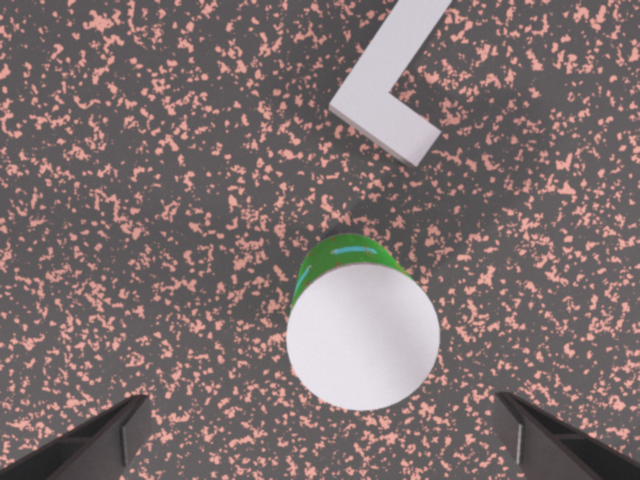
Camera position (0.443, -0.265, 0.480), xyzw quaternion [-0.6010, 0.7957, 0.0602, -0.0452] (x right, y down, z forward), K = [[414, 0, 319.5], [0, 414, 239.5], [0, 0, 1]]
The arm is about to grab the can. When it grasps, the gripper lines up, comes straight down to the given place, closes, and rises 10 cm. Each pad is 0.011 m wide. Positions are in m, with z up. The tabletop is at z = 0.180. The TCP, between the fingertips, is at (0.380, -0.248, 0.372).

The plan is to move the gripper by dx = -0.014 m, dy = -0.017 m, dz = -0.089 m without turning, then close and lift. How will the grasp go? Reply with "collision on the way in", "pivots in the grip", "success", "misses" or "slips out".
success

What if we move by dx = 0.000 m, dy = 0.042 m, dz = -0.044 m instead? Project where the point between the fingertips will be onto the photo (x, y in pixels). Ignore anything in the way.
(217, 375)

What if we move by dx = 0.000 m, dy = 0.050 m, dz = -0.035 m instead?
(191, 391)

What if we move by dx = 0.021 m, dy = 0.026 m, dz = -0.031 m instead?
(235, 327)

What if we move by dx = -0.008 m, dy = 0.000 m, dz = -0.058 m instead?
(326, 350)

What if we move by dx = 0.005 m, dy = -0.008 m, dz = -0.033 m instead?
(338, 341)

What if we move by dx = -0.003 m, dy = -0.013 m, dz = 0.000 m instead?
(368, 407)

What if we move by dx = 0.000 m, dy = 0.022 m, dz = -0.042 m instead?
(265, 364)

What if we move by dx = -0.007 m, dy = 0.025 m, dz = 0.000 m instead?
(243, 454)
